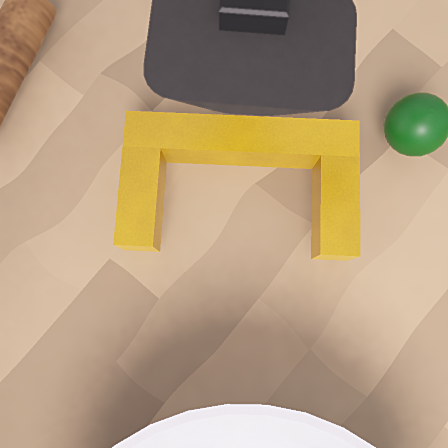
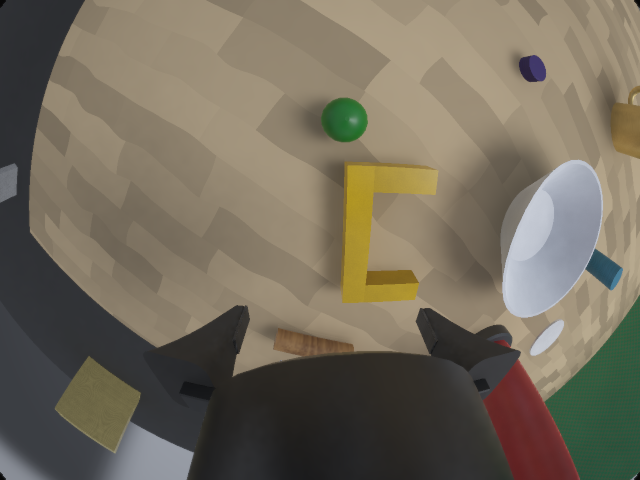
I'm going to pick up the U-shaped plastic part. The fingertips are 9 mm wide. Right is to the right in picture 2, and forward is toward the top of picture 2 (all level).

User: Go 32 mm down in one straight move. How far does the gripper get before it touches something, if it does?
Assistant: All the way
